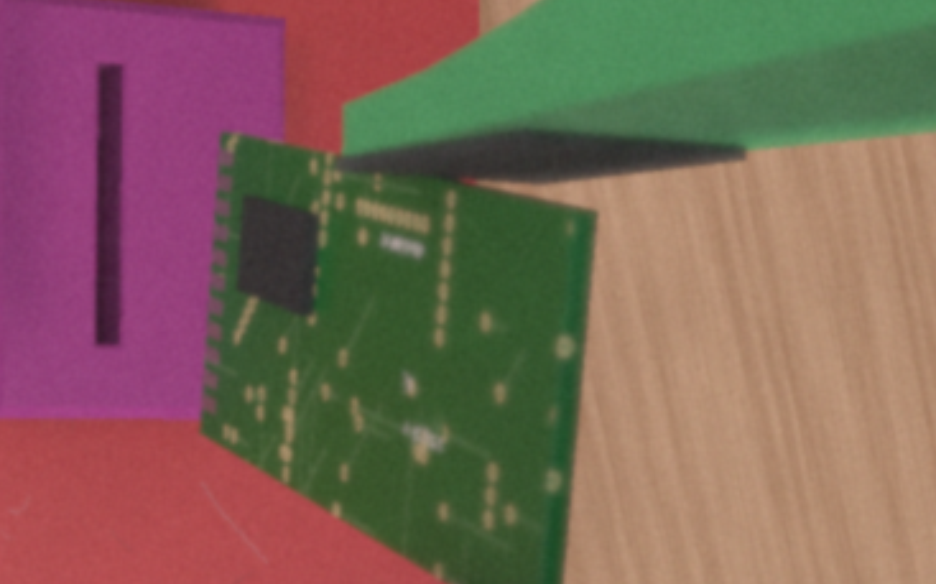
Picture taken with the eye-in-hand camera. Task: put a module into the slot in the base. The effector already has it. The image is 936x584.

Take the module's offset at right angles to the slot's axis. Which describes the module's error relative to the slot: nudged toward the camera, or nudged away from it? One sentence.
It's nudged toward the camera.
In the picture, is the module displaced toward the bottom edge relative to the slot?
Yes
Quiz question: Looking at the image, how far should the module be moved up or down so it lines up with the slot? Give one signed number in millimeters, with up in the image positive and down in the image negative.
+7.9 mm
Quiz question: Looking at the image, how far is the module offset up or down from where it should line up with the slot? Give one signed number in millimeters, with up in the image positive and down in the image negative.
-7.9 mm
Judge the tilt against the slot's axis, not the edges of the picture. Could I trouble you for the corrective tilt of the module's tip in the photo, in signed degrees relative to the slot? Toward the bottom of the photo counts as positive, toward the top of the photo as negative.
+8°
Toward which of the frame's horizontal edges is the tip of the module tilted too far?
Toward the top edge
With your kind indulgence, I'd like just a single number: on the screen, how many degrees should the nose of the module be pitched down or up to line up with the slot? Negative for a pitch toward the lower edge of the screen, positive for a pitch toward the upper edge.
-8°
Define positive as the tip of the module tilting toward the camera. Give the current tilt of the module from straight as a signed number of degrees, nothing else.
-9
